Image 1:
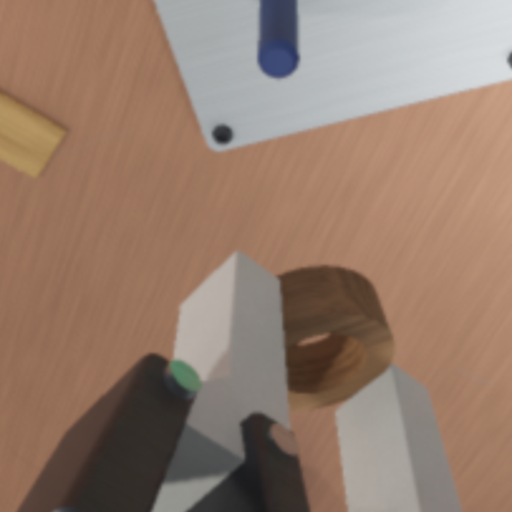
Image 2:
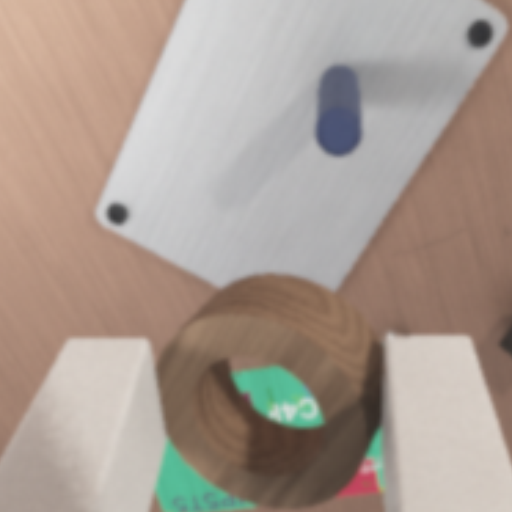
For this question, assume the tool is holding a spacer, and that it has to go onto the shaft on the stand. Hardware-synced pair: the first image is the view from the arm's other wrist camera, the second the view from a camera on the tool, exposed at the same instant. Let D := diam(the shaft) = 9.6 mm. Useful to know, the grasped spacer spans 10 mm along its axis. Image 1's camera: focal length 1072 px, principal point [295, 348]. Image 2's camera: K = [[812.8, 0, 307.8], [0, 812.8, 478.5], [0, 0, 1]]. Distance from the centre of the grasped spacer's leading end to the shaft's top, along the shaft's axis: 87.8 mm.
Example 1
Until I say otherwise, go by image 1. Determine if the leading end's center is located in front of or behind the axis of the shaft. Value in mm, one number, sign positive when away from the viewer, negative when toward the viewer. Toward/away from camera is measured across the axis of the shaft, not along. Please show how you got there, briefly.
Image 1: leading end at [305, 315], shaft at [278, 62]
Image 2: leading end at [289, 371], shaft at [338, 134]
Let g be the gap along the axis, d the offset away from image 1's camera, and s the offset to the right in image 1
s ≈ 4.5 mm
In image 1 it looks 40.0 mm out along the axis: 0.42 g + 0.91 d - 0.02 s = 40.0
In image 2 it looks 25.3 mm out along the axis: 0.28 g - 0.69 d + 0.67 s = 25.3
Solving: g = 88.0 mm, d = 3.4 mm
=> 3.4

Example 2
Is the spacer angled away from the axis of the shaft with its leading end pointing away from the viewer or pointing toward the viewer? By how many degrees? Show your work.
Leading end at [305, 315]
10 mm back along its center line: [319, 363]
If it were straight, that would be at [306, 355]
The difference has a component of 10.2 px away from the viewer
At about 4.83 px/mm, that's 10.2 / 4.83 = 2.1 mm
Its back end leans asin(2.1 / 10) = 12° that way, so its leading end points toward the viewer
=> 12° toward

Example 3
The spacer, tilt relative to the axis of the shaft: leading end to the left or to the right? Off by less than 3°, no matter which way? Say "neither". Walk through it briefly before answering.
Leading end at [305, 315]
10 mm back along its center line: [319, 363]
If it were straight, that would be at [306, 355]
The difference has a component of 13.2 px to the right
At about 6.36 px/mm, that's 13.2 / 6.36 = 2.1 mm
Its back end leans asin(2.1 / 10) = 12° that way, so its leading end points to the left
=> Left
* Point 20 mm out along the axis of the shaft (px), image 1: [278, 104]
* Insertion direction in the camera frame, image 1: [-0.01, -0.64, 0.77]
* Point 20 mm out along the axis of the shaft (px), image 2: [338, 168]
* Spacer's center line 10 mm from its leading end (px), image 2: [257, 418]
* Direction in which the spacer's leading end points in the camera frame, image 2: [0.33, -0.59, 0.74]
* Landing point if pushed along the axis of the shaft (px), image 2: [311, 139]
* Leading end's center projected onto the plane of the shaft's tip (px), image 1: [298, 75]

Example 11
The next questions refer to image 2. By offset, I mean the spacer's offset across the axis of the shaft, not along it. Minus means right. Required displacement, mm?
-5.4 mm

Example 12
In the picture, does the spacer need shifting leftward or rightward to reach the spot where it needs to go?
It needs shifting rightward.
